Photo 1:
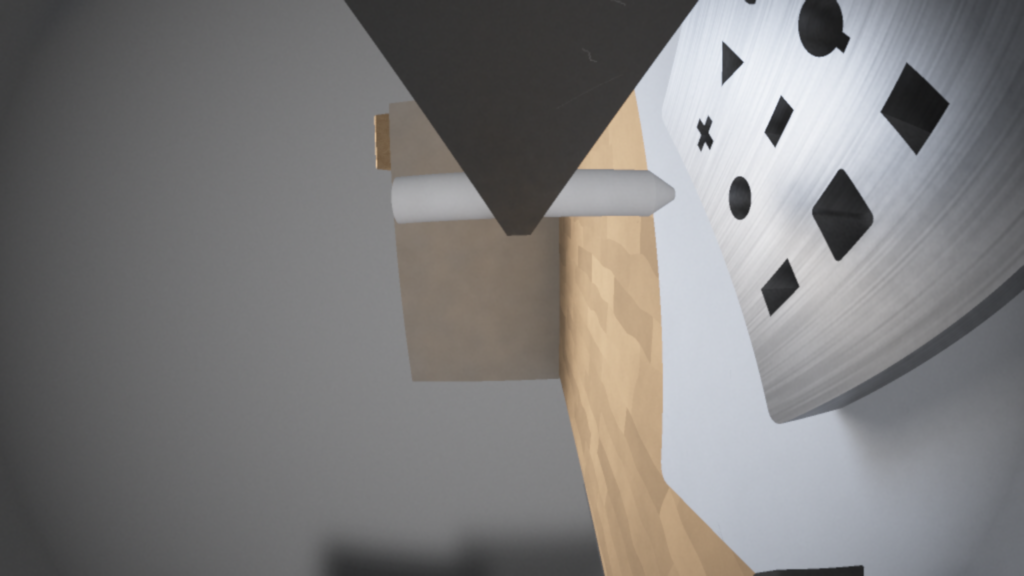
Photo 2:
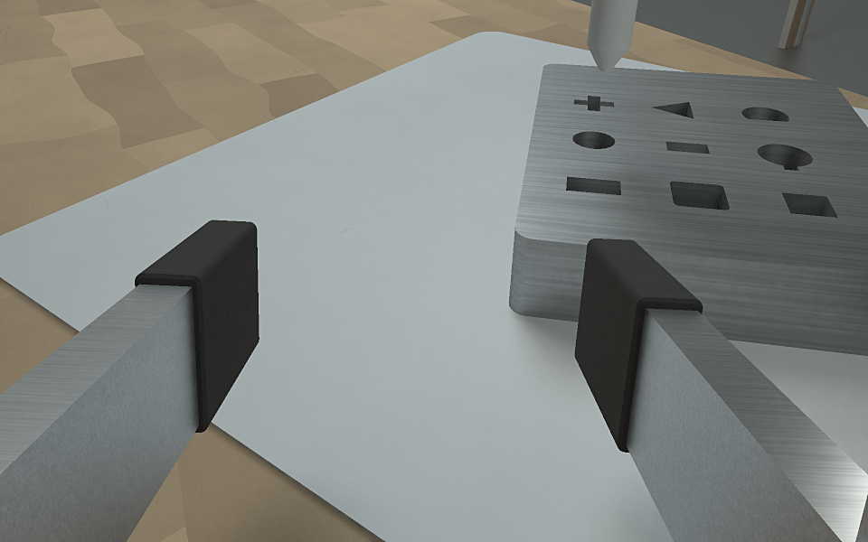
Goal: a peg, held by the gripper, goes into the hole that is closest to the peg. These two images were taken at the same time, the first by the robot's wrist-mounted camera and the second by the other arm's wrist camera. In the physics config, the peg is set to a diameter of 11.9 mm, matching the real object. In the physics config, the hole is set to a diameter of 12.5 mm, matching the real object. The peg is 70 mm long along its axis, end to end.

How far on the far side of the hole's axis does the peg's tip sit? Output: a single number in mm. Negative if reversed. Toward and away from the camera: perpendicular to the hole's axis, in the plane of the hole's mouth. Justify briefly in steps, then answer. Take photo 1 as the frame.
Photo 1: leading end at (673,193), hole at (739,198)
Photo 2: leading end at (604,69), hole at (593,139)
Let g be the gap along the axis, d the offset away from photo 1's camera, and s the offset downward in photo 1
s ≈ -0.2 mm
In photo 1 it looks 17.7 mm out along the axis: 0.84 g + 0.55 d = 17.7
In photo 2 it looks 0.3 mm across the axis (right is positive): -0.74 d - 0.67 s = 0.3
Solving: g = 21.2 mm, d = -0.2 mm
Final answer: -0.2

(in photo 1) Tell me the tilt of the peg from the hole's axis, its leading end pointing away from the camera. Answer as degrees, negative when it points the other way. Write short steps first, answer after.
If it were straight, the peg would be seen about 67° from end-on
It's seen about 67° from end-on
Its rear end leans 67 - 67 = 0°
Final answer: 0
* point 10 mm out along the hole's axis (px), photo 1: (709,196)
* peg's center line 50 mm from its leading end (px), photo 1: (478,195)
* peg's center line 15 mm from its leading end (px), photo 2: (612,15)
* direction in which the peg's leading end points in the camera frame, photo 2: [0.00, 0.82, 0.57]
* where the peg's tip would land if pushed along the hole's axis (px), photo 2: (594,139)
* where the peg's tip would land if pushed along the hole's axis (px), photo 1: (739,197)
